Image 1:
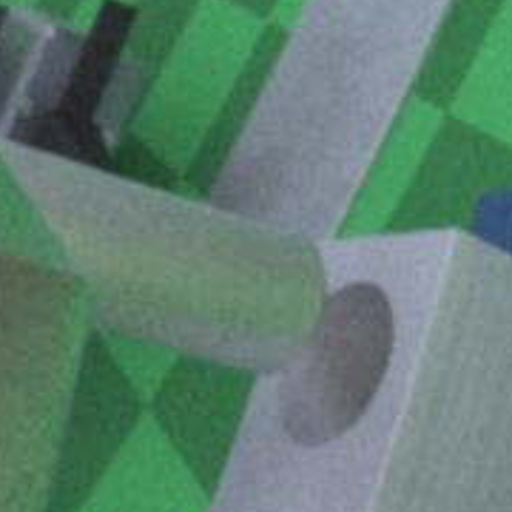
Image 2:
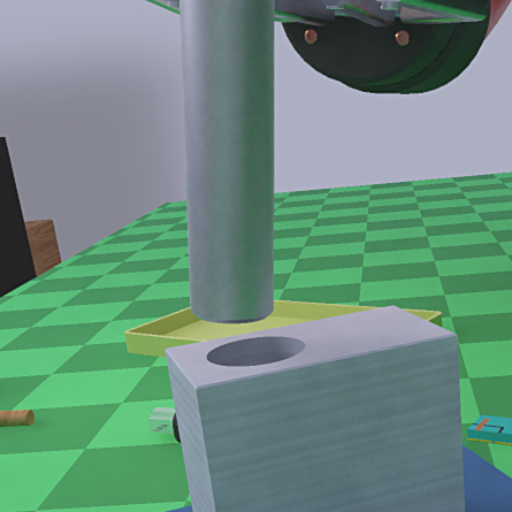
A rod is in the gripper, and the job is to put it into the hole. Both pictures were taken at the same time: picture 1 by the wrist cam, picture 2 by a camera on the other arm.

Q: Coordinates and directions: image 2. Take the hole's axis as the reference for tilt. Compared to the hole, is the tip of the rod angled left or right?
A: Left.
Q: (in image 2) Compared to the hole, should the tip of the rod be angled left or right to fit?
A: Right.
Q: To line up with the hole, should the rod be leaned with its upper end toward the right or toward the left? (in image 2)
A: Its upper end should be leaned toward the left.
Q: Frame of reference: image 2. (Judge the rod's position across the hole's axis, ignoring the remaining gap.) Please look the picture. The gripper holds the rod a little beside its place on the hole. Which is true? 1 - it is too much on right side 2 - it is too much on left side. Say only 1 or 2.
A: 2
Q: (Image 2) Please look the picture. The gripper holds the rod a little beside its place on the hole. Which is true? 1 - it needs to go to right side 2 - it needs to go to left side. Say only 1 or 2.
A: 1
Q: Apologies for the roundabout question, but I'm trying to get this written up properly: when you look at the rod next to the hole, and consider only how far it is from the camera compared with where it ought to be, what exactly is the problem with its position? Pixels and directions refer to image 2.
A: It's too close to the camera
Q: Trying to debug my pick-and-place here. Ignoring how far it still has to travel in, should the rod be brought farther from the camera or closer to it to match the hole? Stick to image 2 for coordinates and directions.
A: Farther
